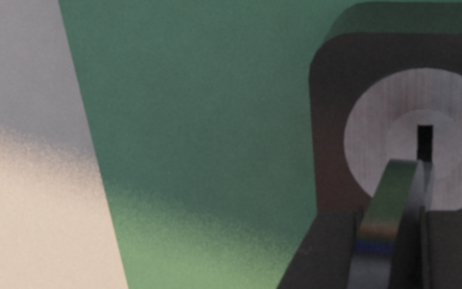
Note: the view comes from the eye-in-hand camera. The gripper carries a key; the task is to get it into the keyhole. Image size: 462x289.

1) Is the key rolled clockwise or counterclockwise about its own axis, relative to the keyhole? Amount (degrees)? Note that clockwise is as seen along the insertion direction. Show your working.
Across its tip, its midline runs from x=420, y=170 to x=434, y=171
Matched to the keyhole, that would run from x=420, y=170 to x=434, y=171
So it's rolled about 0°
Final answer: 0°
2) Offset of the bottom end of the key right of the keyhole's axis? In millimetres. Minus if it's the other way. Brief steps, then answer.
Tip at x=427, y=171, keyhole at x=424, y=146
Gap along the axis ≈ 7.3 mm
Pushed straight in, it lands at x=427, y=151
Its miss has a component of 2.9 px right
Scale that way ≈ 5.79 px/mm
Offset = 2.9 / 5.79 = 0.5 mm
Final answer: 0.5
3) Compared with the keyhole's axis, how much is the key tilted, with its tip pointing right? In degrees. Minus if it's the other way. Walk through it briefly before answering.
Tip at x=427, y=171
20 mm back along its center line: x=409, y=236
If it were straight, that would be at x=426, y=241
The difference has a component of 17.1 px left
At about 7.6 px/mm, that's 17.1 / 7.6 = 2.3 mm
Its back end leans asin(2.3 / 20) = 7° that way, so its tip points right
Final answer: 7
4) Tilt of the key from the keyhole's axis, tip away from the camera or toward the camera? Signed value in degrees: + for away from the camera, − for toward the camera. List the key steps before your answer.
If it were straight, the key would be seen about 28° from end-on
It's seen about 27° from end-on
Its back end leans 28 - 27 = 1° toward the camera, so its tip points away from the camera
Final answer: 1
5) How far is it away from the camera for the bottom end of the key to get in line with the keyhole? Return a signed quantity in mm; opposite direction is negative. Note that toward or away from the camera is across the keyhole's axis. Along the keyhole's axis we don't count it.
-1.0
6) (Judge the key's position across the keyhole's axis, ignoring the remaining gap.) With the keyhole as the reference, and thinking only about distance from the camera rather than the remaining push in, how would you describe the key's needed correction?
Closer to the camera
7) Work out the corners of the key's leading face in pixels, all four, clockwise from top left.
x=420, y=164, x=435, y=165, x=434, y=178, x=419, y=177
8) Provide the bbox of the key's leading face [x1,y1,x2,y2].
[419, 164, 435, 178]
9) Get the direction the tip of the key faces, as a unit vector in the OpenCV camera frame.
[0.18, -0.40, 0.90]
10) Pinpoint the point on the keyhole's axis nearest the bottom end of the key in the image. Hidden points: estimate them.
x=424, y=165
